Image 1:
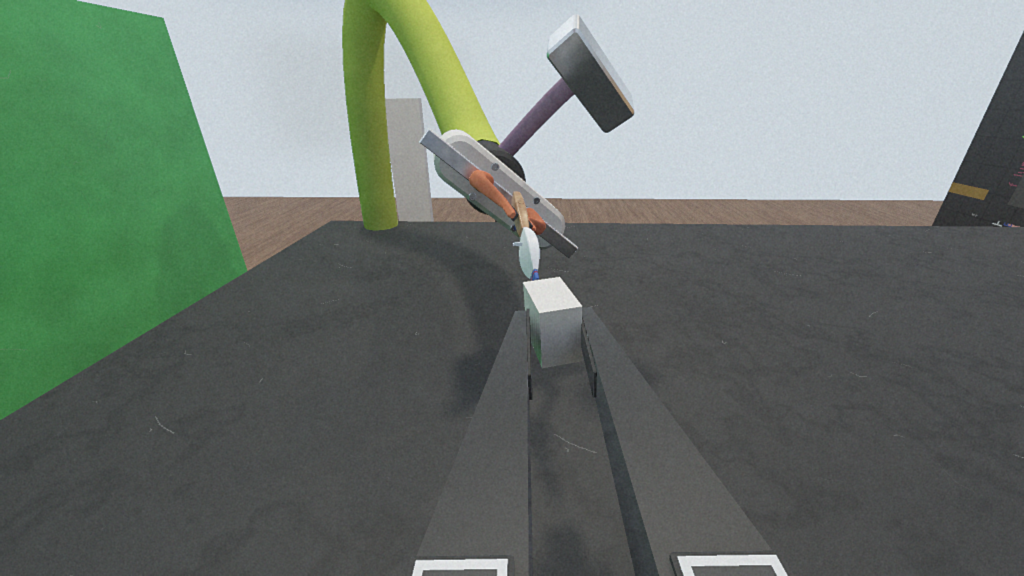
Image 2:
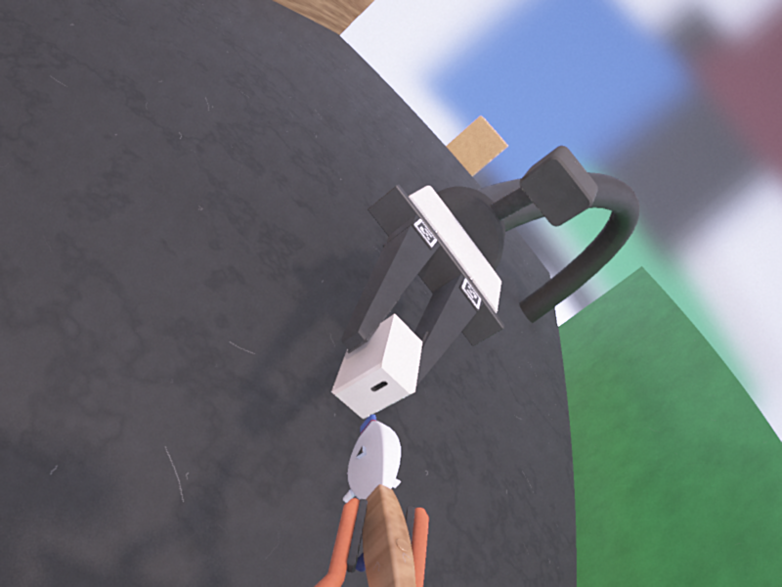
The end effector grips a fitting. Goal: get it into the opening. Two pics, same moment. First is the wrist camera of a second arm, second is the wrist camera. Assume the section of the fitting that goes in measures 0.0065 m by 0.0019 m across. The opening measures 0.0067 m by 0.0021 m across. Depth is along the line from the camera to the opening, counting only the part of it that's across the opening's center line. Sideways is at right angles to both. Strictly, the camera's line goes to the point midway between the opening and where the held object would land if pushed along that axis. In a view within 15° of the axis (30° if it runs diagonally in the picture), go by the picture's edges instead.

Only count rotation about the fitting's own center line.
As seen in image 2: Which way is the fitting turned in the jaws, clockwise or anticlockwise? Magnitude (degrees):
29 deg clockwise
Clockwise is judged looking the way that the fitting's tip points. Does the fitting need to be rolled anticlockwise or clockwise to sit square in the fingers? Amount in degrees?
29 deg anticlockwise
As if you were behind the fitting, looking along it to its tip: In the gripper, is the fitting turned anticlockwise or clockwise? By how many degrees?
29 deg clockwise
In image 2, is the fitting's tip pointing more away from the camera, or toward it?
away
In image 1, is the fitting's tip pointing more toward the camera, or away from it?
toward
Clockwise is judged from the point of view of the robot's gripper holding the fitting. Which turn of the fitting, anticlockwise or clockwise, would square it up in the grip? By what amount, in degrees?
29 deg anticlockwise
